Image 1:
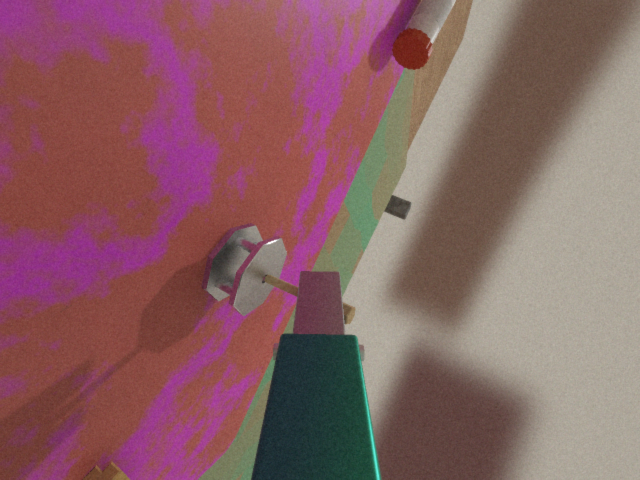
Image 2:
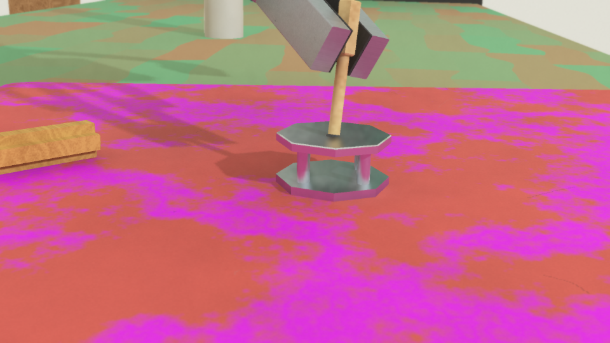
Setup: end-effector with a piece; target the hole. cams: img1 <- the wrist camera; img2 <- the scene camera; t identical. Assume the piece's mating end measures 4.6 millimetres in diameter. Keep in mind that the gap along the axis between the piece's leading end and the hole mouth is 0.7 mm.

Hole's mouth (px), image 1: (265, 278)
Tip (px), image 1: (267, 278)
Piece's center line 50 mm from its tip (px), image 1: (350, 315)
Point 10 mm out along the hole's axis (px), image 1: (280, 287)
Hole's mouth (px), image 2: (331, 135)
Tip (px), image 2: (333, 134)
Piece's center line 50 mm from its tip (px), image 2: (350, 2)
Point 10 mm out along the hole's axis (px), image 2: (332, 109)
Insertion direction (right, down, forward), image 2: [-0.02, 0.96, 0.29]
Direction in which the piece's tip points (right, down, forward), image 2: [-0.12, 0.99, 0.07]
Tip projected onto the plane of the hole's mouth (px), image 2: (333, 136)
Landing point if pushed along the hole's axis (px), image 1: (266, 277)
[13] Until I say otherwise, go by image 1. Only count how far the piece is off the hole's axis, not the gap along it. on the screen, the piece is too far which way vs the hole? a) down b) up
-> b
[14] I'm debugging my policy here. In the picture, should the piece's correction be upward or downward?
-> Downward
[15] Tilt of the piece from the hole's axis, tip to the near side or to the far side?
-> Far side
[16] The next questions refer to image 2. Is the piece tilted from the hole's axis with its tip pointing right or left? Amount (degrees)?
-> Left, 5°
